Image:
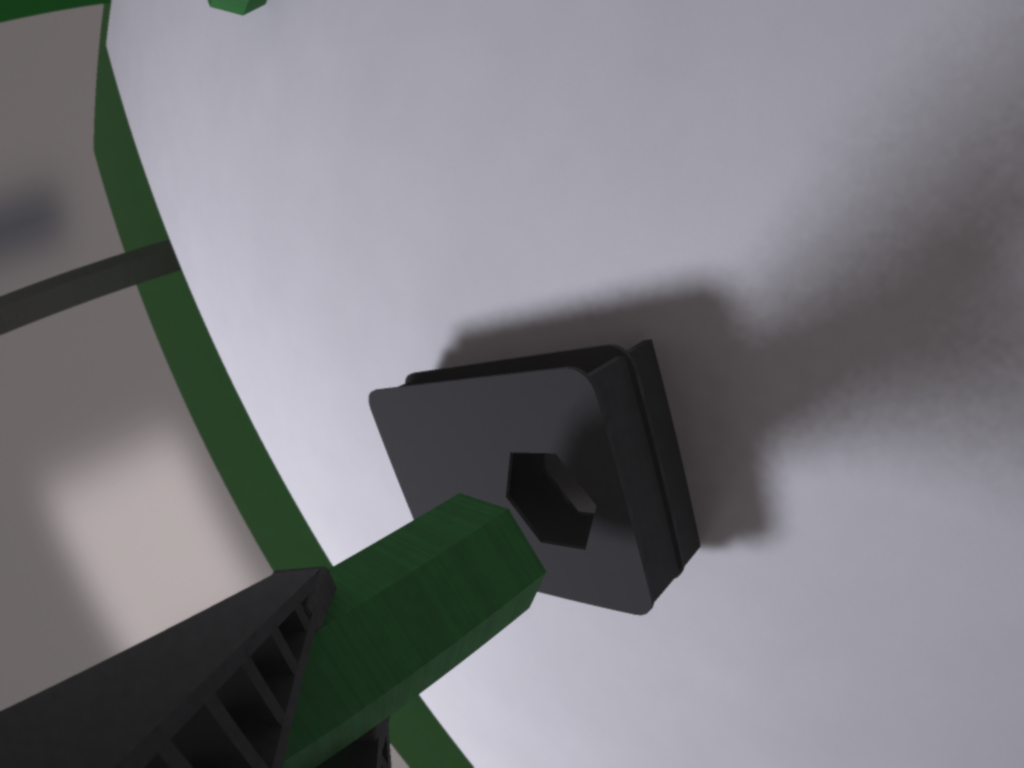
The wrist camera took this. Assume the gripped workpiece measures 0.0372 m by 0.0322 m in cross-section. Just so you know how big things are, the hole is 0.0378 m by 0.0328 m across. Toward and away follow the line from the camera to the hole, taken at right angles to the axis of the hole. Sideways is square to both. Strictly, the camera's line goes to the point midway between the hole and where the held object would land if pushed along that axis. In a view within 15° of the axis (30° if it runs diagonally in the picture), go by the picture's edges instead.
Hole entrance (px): (547, 501)
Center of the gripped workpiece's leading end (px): (494, 551)
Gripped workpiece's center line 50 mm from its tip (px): (343, 653)
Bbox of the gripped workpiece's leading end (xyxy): [451, 494, 544, 605]
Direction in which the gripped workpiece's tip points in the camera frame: [0.67, -0.33, 0.66]
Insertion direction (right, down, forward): [0.66, -0.36, 0.66]
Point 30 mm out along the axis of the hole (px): (478, 553)
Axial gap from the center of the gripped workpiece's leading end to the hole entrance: 0.028 m
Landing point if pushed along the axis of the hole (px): (558, 502)
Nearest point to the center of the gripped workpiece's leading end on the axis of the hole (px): (484, 548)
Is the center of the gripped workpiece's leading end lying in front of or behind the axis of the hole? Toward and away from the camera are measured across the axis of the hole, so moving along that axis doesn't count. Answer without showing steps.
In front
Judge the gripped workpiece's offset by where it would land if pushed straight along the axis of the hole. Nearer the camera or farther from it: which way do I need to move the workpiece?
Farther from it.
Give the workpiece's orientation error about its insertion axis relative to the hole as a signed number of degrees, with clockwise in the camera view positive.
9°
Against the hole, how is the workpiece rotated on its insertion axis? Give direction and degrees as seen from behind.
Clockwise 9°
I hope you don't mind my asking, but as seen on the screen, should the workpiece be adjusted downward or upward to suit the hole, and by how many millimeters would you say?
Upward, 2 mm
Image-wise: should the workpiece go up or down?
Up
